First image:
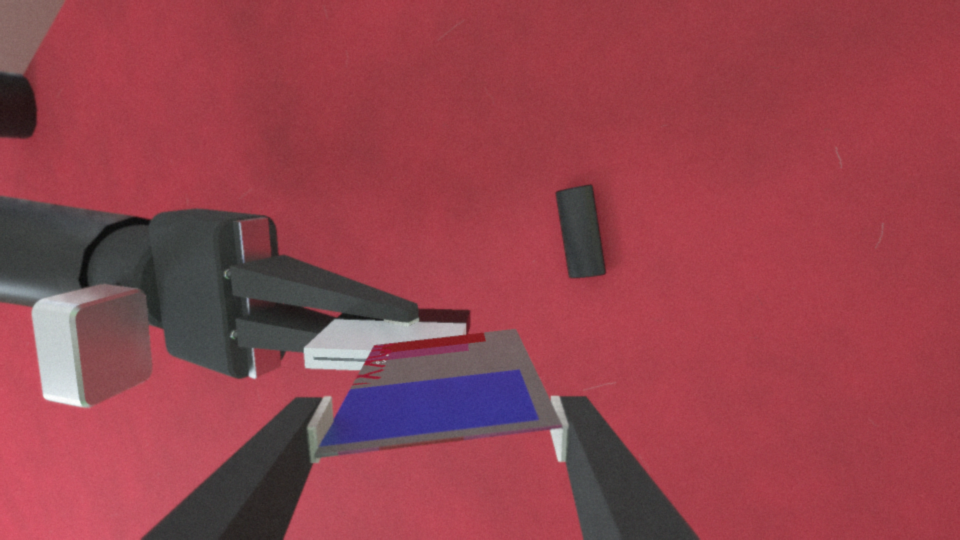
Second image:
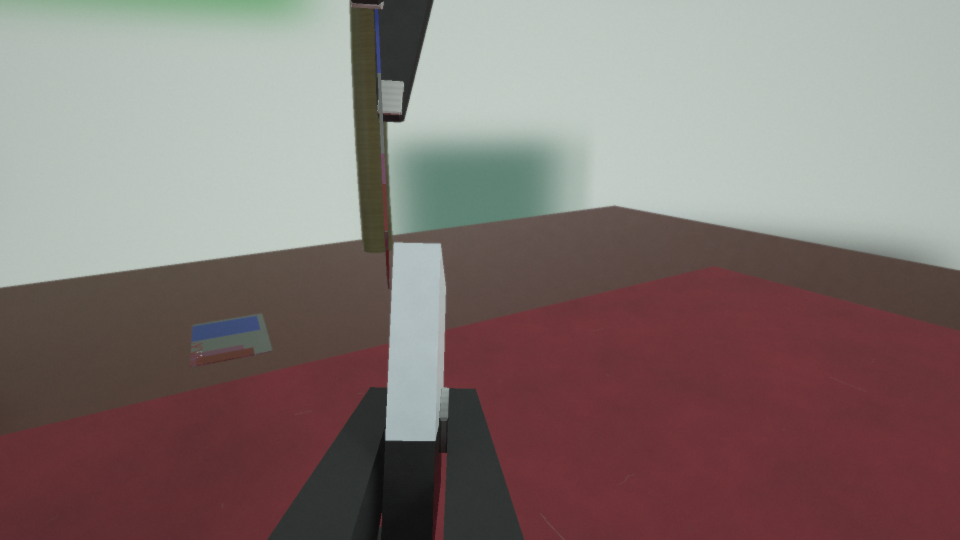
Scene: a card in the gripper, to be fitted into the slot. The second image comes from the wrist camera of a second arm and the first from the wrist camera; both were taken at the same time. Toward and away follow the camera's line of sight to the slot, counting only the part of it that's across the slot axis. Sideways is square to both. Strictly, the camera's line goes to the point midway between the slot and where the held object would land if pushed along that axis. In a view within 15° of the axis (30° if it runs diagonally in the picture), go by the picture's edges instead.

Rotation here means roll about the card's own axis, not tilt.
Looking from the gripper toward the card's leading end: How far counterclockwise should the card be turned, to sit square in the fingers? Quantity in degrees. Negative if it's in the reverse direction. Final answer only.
-6
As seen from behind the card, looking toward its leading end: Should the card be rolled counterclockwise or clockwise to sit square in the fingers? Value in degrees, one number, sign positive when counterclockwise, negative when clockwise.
-6
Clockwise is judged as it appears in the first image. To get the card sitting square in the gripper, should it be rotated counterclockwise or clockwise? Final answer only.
Clockwise
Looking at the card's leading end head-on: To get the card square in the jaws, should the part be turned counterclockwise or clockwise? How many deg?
Counterclockwise, 6°
